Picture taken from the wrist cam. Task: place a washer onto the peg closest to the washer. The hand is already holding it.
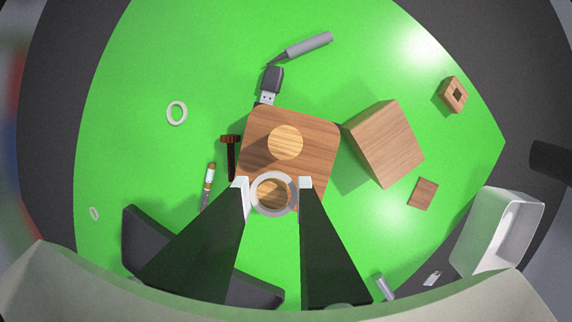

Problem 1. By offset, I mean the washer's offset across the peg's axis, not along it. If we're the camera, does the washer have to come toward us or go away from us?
away from us
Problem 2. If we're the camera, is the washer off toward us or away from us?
toward us
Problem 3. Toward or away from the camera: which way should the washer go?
Away from the camera
